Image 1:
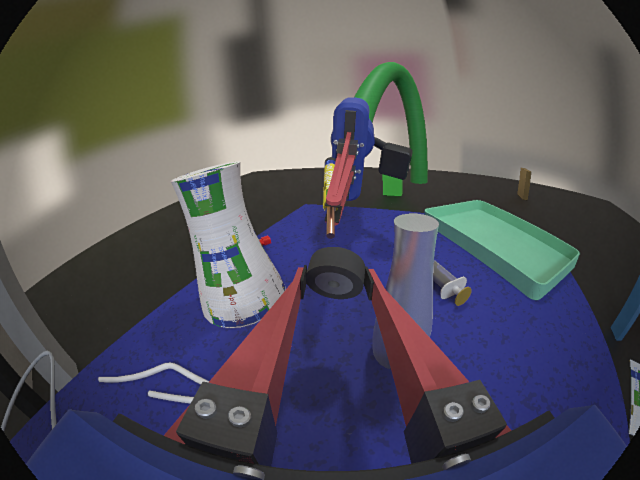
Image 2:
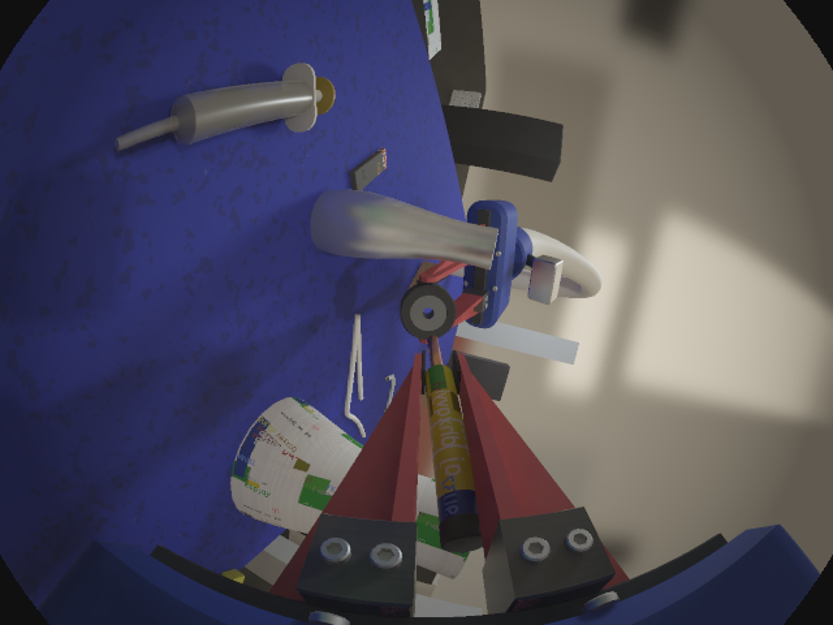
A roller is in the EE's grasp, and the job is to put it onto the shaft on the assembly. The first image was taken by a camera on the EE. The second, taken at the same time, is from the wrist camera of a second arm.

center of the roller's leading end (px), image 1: (337, 264)
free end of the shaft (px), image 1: (330, 235)
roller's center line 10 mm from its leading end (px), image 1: (335, 278)
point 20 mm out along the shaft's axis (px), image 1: (330, 258)
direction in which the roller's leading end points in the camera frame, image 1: [0.21, -0.70, 0.68]
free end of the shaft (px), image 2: (432, 340)
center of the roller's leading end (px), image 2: (428, 313)
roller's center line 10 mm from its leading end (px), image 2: (427, 309)
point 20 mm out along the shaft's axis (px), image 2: (429, 323)
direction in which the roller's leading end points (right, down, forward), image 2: [0.03, 0.24, -0.97]
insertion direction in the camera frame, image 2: [0.04, 0.40, -0.91]
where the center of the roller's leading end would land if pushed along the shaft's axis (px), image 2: (431, 332)
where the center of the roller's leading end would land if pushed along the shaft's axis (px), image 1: (337, 236)

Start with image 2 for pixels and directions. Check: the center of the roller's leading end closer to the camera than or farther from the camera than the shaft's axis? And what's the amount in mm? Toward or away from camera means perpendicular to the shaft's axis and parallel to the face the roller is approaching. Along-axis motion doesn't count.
closer, 4.6 mm

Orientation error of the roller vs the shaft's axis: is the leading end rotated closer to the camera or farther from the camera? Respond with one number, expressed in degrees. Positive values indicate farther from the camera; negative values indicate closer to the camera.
-10

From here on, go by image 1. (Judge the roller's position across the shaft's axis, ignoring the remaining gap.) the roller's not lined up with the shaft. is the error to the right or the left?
to the right
